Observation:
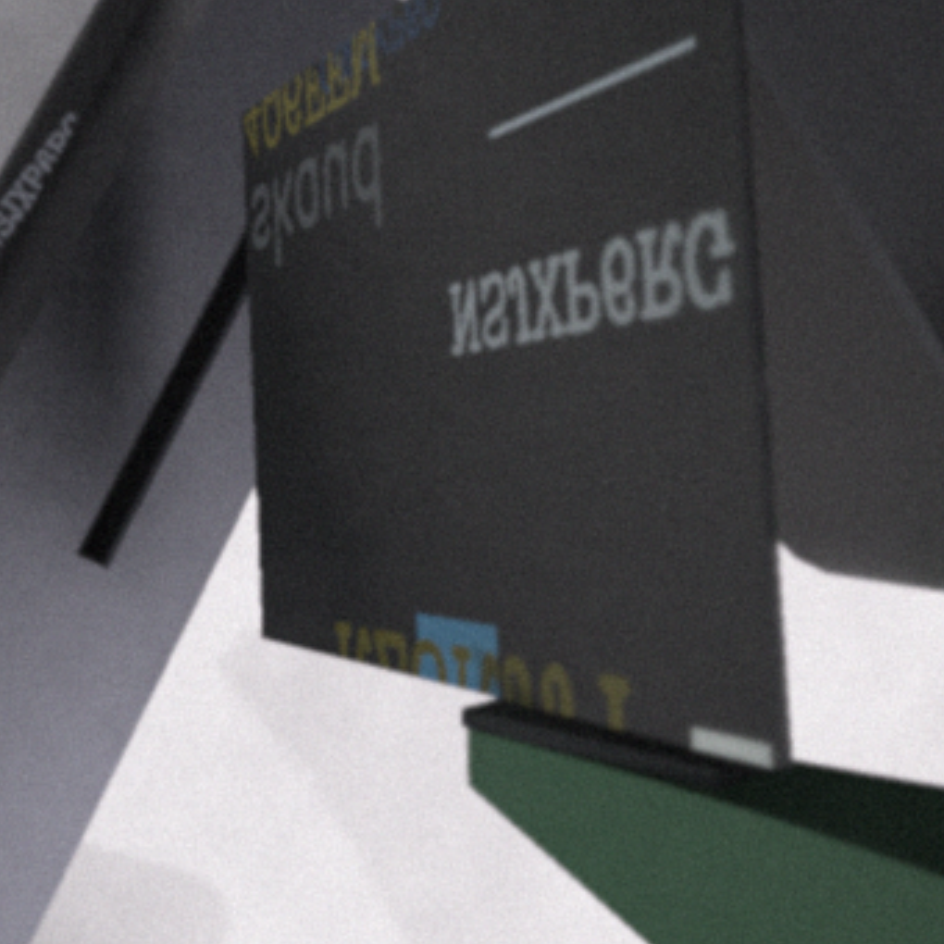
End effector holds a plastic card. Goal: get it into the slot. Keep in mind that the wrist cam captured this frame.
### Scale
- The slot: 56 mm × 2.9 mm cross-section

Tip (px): (254, 372)
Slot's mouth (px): (211, 328)
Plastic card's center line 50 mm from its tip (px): (466, 325)
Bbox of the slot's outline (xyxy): [82, 112, 329, 563]
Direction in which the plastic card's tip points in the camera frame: [-0.44, 0.10, 0.89]
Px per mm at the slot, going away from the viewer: 8.5
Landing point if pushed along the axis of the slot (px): (201, 372)
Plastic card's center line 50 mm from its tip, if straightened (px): (506, 371)

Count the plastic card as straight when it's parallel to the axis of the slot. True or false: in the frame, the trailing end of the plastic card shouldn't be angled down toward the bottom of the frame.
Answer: False

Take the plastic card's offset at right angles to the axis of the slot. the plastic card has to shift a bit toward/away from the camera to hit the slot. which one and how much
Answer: away, 1 mm

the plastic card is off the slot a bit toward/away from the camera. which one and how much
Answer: toward, 1 mm

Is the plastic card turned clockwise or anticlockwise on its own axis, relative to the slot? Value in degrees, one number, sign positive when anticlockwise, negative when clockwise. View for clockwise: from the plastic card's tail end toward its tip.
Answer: +29

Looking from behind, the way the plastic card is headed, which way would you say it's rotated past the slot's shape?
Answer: Counterclockwise.

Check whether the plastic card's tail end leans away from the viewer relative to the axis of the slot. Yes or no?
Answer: No
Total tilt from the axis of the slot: 5°
